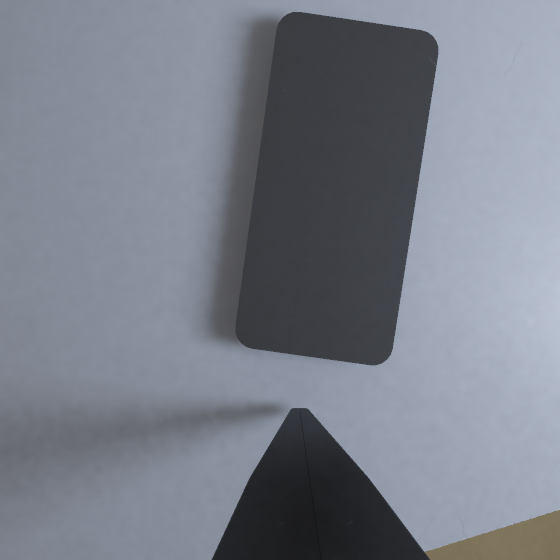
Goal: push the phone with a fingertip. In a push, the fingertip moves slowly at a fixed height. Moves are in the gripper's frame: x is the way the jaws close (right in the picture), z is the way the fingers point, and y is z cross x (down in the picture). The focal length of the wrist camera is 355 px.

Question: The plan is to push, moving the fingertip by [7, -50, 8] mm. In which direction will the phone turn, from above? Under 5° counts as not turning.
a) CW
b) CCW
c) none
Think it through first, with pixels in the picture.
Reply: The push goes from [299, 411] to [316, 303].
In the picture, it goes mostly up.
The center of mass is at [334, 193].
The push's line passes through the center of mass.
Pushing up, through the center of mass, slides it with almost no turn.
Answer: c

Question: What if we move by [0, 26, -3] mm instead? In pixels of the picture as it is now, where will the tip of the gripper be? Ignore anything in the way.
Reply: [298, 465]
